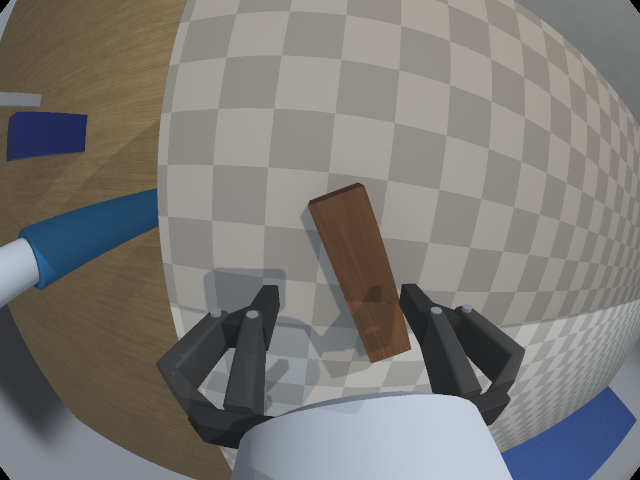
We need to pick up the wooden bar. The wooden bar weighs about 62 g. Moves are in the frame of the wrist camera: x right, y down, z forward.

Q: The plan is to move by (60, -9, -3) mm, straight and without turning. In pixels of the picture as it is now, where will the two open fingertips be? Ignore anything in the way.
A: (403, 277) and (496, 272)

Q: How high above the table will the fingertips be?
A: 57 mm

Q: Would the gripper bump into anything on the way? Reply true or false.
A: false
